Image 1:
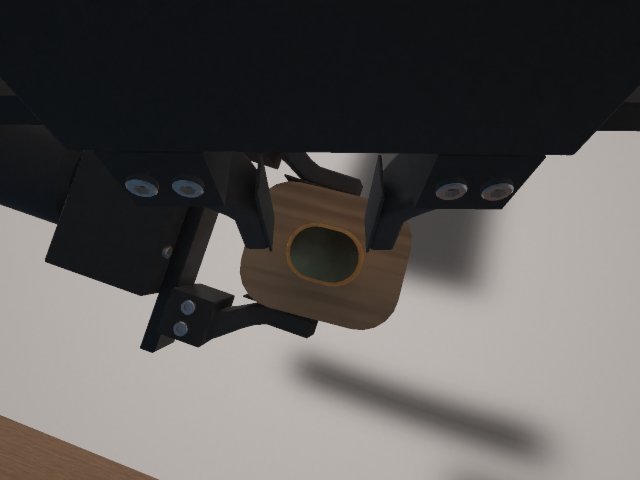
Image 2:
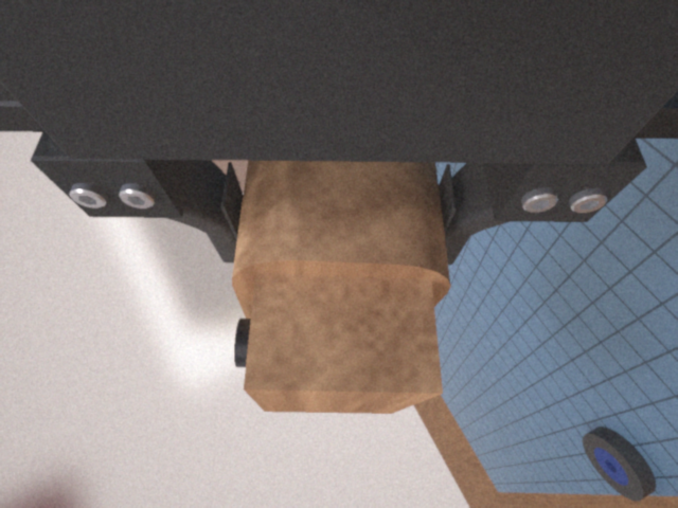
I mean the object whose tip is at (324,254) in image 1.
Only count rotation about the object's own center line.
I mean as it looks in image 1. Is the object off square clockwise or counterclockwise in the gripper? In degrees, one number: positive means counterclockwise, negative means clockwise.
4
